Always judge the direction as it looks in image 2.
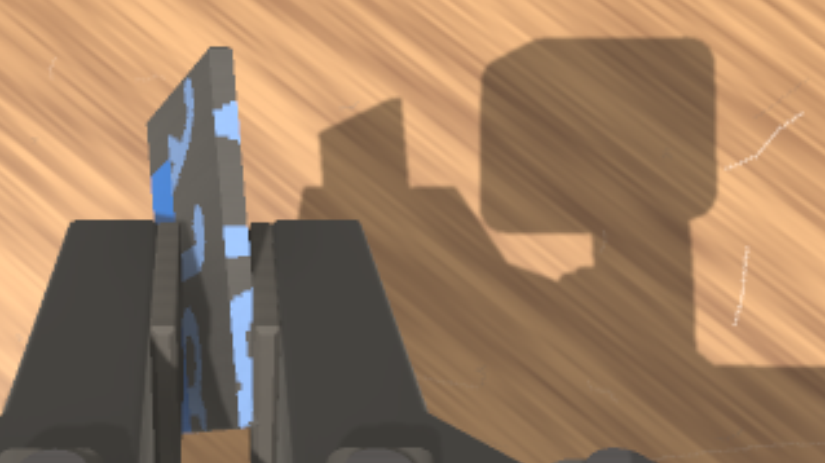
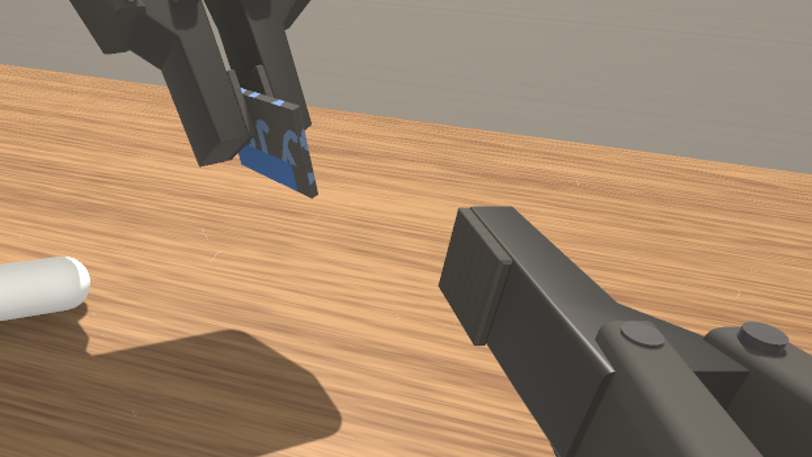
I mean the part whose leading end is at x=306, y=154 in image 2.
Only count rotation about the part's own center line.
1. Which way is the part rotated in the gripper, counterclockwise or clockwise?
Counterclockwise
